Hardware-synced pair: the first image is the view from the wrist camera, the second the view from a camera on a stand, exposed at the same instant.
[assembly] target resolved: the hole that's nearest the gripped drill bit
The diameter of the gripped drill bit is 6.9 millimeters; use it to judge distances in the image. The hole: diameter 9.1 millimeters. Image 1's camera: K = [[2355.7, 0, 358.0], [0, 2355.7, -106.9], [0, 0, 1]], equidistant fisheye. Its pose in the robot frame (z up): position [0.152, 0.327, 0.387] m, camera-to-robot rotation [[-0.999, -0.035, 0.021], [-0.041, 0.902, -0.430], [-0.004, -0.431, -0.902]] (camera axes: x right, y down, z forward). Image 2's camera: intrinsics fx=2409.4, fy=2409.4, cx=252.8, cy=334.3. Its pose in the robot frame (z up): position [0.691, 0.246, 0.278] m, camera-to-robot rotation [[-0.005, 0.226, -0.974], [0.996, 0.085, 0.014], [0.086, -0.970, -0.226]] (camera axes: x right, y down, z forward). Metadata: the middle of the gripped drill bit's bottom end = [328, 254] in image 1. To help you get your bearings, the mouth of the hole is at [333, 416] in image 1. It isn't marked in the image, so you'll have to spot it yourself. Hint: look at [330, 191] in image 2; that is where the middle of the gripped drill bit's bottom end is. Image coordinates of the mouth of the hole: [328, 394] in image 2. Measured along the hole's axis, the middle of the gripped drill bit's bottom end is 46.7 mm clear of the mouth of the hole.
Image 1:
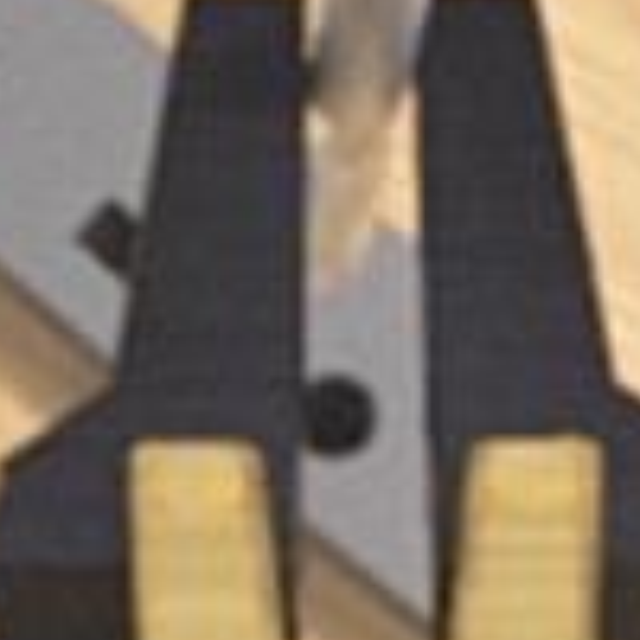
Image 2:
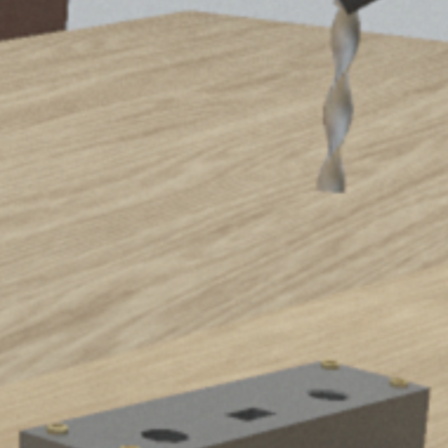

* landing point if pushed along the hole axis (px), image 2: [311, 393]
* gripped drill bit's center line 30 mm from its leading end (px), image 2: [343, 57]
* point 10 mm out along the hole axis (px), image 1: [331, 394]
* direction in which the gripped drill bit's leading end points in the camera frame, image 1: [-0.06, 0.42, 0.90]
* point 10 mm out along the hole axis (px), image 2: [332, 352]
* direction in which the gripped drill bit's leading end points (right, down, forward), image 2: [-0.09, 0.98, 0.16]
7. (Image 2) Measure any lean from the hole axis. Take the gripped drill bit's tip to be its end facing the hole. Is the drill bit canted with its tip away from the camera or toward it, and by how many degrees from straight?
Tip toward the camera, 3.7°
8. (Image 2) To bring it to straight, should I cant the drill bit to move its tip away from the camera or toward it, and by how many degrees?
Tip away from the camera, 3.7°
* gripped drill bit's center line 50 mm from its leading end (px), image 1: [363, 48]
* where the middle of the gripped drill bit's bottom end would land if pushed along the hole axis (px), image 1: [335, 379]
